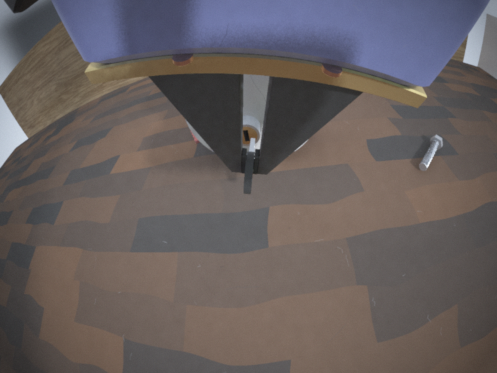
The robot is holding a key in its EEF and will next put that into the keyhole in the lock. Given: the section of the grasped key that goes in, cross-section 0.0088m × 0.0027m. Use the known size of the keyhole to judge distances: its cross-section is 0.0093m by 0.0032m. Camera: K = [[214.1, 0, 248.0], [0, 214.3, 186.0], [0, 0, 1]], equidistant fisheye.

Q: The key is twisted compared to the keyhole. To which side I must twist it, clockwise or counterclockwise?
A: Counterclockwise
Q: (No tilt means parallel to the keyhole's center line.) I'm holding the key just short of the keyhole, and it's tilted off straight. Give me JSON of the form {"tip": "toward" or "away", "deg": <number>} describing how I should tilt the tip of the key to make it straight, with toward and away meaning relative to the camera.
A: {"tip": "toward", "deg": 7}
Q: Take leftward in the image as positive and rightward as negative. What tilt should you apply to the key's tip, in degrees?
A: 2°
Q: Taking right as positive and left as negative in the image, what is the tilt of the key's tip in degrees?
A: 2°
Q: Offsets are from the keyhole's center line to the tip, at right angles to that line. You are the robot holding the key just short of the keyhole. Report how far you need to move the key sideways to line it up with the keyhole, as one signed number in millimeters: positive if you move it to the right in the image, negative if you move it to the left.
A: -4.6 mm
